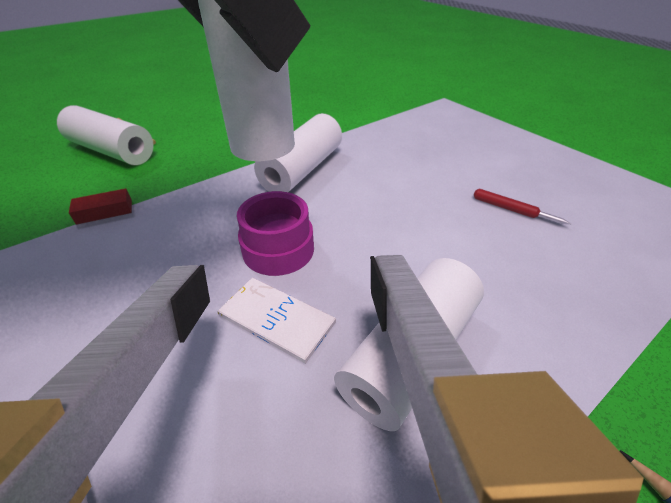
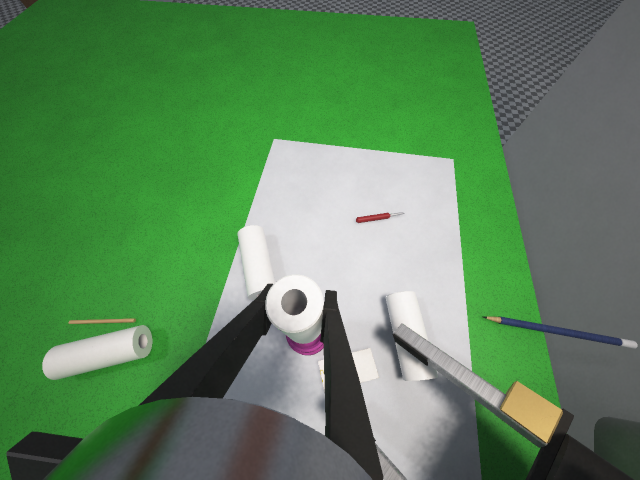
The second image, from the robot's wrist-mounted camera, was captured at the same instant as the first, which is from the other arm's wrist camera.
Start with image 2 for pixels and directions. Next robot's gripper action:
It's lined up and straight, so guide it straight in.
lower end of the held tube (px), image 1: (262, 145)
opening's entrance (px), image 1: (272, 210)
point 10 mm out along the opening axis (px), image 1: (270, 196)
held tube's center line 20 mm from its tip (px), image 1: (256, 104)
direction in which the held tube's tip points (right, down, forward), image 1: [0.00, 0.72, 0.70]
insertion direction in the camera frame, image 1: [0.00, 0.72, 0.70]
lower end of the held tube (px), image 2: (303, 323)
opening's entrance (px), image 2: (306, 329)
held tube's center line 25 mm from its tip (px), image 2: (301, 318)
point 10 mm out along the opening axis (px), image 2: (306, 327)
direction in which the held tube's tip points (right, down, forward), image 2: [0.01, 0.44, 0.90]
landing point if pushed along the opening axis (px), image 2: (306, 329)
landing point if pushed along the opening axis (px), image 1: (272, 210)
